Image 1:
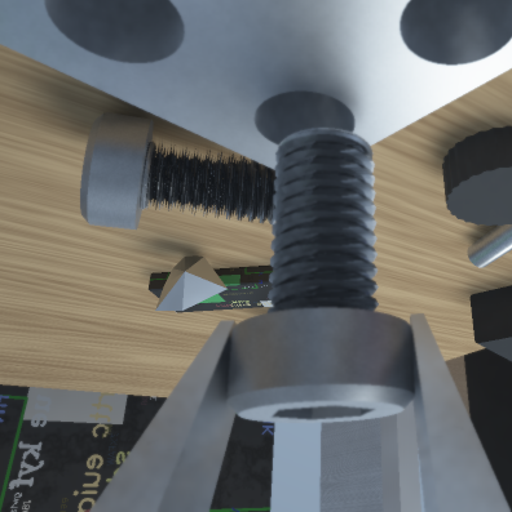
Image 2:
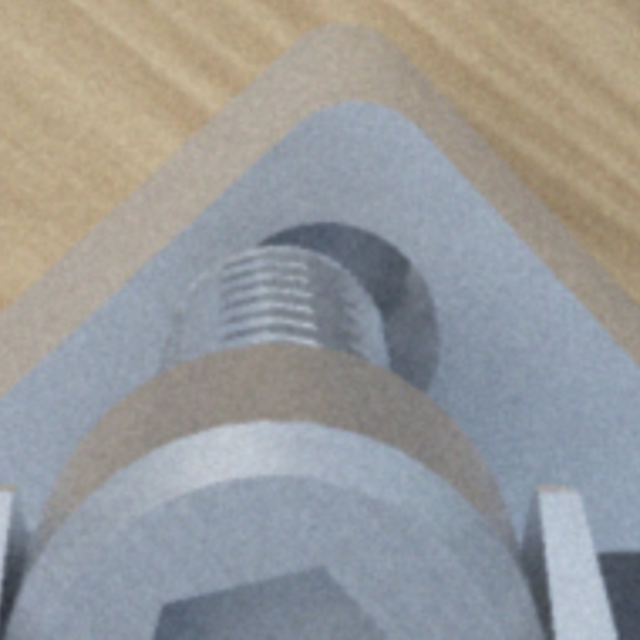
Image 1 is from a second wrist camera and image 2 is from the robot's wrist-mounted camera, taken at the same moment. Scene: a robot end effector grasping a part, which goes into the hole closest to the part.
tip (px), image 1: [325, 151]
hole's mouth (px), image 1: [305, 123]
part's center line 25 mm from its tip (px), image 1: [324, 267]
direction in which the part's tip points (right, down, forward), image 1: [-0.05, -0.89, 0.45]
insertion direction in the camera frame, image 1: [-0.05, -0.88, 0.48]
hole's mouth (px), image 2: [324, 338]
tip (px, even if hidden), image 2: [277, 358]
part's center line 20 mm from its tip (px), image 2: [276, 467]
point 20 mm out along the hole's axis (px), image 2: [330, 448]
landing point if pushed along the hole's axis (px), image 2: [277, 326]
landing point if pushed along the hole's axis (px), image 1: [325, 125]
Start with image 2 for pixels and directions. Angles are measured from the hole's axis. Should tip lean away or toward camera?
toward
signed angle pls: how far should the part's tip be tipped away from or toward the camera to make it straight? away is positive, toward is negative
-2.1°
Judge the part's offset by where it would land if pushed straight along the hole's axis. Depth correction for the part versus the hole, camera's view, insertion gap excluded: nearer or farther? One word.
farther
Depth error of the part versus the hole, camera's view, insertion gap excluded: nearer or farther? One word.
nearer
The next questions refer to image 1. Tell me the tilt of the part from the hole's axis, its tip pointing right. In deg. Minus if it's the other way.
-0.1
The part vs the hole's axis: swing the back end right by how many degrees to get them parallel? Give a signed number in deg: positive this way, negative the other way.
-0.1
